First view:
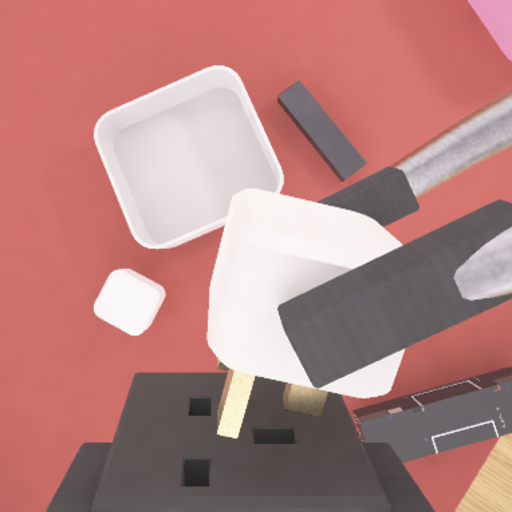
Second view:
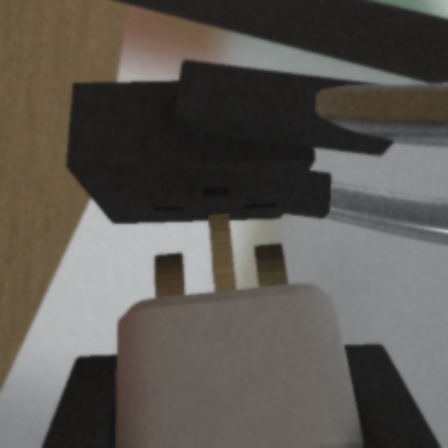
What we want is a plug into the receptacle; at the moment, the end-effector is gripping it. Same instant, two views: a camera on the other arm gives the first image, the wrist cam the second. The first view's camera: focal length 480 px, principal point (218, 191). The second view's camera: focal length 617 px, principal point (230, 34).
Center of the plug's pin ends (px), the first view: (267, 401)
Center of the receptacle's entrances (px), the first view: (240, 434)
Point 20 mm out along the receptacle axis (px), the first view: (241, 351)
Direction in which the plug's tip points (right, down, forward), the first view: [-0.23, 0.95, 0.21]
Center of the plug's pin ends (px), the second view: (218, 234)
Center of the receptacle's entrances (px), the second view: (215, 199)
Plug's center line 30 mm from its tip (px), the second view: (233, 396)
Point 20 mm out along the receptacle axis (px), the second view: (217, 295)
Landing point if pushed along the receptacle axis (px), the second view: (217, 194)
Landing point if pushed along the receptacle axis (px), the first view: (267, 436)
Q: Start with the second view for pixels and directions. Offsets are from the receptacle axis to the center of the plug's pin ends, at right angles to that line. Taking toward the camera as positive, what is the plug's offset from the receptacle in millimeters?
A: 6 mm
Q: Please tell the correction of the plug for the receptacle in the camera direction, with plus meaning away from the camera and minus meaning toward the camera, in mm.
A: +6 mm
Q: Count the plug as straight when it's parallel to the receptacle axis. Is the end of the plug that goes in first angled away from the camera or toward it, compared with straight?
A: away
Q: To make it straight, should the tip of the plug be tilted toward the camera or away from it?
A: The tip should be tilted 13° toward the camera.
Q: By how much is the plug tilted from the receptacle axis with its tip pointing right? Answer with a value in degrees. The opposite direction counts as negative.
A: -4
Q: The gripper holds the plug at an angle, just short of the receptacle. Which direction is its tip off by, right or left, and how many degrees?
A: Left, 4 degrees
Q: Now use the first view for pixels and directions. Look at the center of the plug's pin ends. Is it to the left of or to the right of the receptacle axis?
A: Right
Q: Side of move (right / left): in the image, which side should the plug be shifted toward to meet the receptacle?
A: Left
